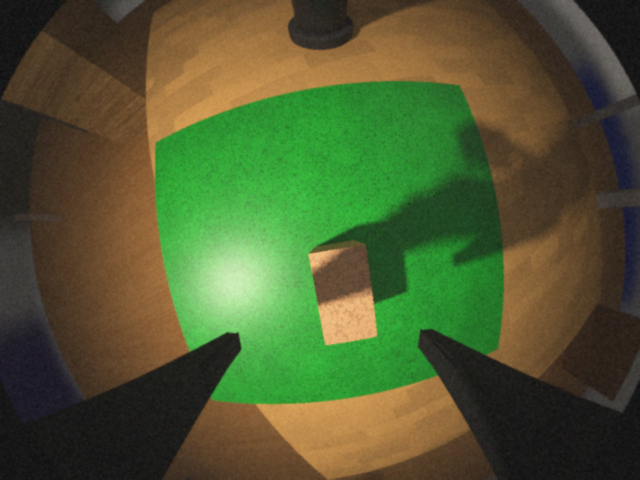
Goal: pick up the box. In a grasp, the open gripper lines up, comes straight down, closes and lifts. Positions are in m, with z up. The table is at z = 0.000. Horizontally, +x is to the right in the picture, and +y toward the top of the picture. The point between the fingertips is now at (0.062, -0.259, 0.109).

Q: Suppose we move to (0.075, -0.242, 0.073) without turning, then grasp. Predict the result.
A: The fingers miss it, and close on air.

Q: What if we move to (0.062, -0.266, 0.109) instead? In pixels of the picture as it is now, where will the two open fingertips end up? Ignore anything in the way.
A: (241, 349) and (417, 347)

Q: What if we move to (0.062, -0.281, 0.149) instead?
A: (220, 411) and (437, 408)

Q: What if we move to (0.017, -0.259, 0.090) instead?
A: (195, 320) and (342, 329)

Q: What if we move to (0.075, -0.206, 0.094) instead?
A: (261, 251) and (434, 246)

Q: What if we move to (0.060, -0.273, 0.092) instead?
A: (248, 346) and (404, 344)

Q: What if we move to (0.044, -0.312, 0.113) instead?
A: (225, 400) and (380, 408)

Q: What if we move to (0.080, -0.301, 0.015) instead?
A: (293, 334) and (394, 330)

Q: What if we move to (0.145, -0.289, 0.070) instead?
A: (366, 353) and (476, 335)
